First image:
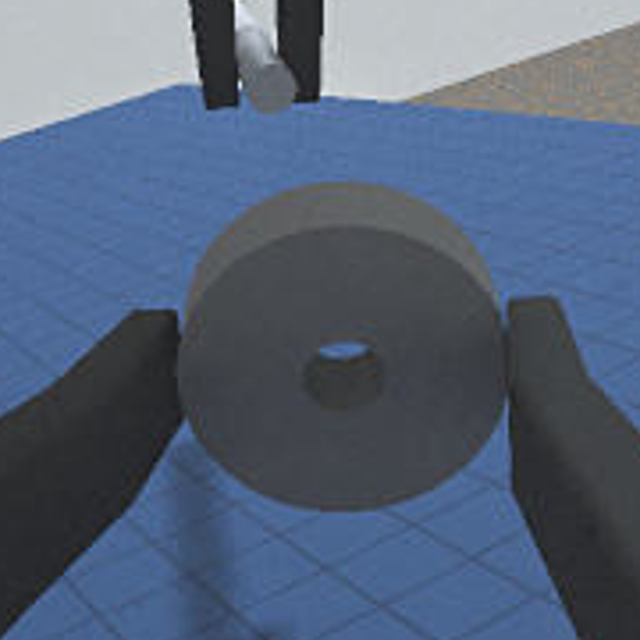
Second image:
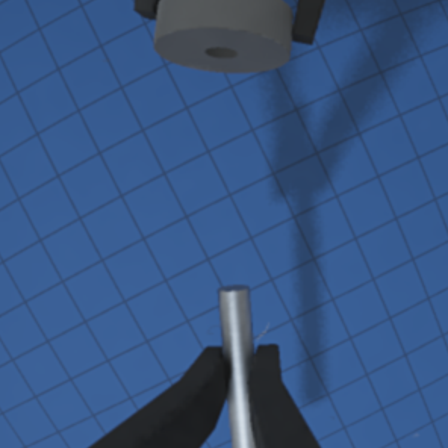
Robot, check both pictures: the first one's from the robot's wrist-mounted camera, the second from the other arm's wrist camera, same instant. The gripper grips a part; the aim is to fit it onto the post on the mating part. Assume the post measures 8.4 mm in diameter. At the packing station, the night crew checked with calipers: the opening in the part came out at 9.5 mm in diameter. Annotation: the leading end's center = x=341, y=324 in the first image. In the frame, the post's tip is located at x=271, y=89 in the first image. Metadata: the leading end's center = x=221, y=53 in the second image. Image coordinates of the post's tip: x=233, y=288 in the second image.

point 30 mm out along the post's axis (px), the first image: x=291, y=124
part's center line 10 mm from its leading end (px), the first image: x=343, y=366
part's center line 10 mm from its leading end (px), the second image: x=224, y=21
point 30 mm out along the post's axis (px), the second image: x=224, y=170
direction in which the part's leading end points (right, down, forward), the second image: [-0.07, 1.00, 0.06]
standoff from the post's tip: 6.34 cm
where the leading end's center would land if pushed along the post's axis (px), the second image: x=236, y=274
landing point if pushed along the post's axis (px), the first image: x=286, y=198
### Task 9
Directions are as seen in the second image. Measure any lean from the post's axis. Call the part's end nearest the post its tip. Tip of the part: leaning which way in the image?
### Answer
Left
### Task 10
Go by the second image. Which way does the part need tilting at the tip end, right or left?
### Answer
Right
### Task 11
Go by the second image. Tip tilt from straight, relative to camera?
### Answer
7.9° toward the camera.
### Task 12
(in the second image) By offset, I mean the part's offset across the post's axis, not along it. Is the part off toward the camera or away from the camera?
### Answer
away from the camera
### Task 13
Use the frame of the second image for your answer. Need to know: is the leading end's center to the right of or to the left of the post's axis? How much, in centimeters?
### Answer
0.11 cm right
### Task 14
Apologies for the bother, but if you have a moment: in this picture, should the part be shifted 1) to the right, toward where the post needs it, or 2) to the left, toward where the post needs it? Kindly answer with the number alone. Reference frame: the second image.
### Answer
2
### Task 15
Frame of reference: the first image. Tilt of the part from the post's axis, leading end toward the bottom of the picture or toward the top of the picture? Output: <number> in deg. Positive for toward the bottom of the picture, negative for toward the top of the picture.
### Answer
-9.2
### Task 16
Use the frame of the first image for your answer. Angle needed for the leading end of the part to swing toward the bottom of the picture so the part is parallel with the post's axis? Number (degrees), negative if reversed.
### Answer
9.2
